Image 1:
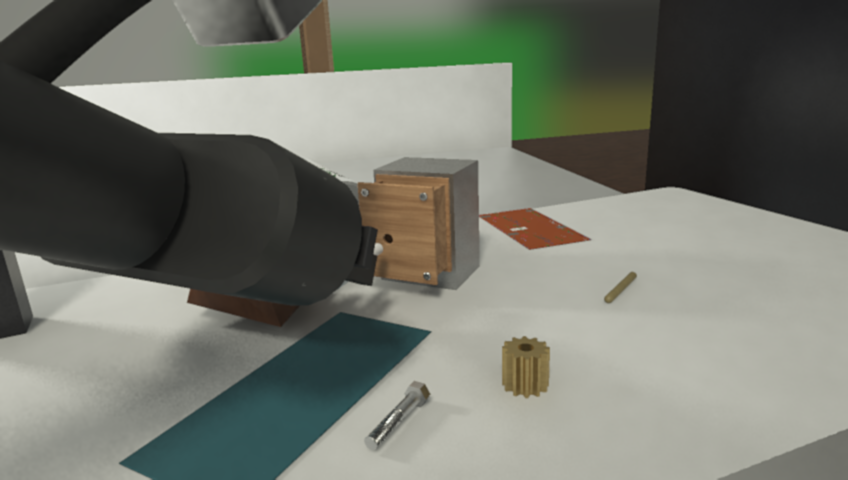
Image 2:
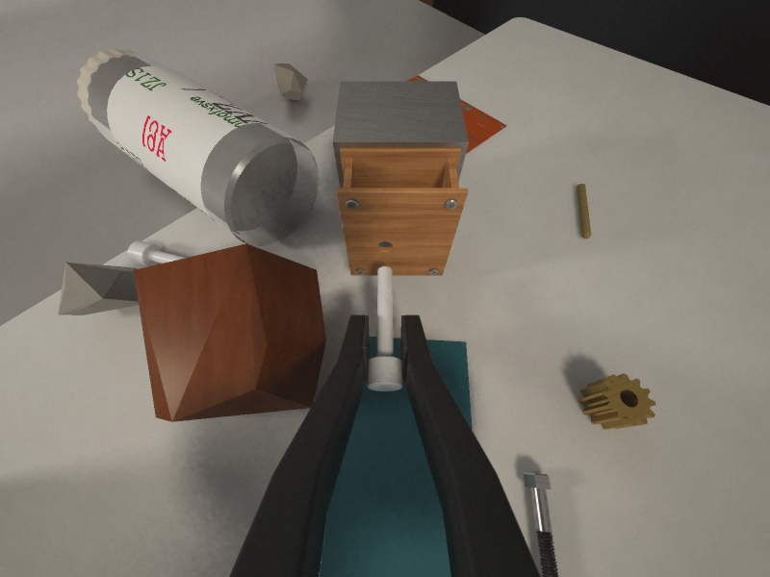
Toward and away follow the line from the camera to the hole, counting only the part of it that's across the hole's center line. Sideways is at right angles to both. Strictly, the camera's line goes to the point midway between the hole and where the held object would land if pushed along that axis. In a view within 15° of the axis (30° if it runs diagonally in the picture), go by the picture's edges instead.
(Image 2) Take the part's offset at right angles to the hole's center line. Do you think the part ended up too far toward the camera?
No
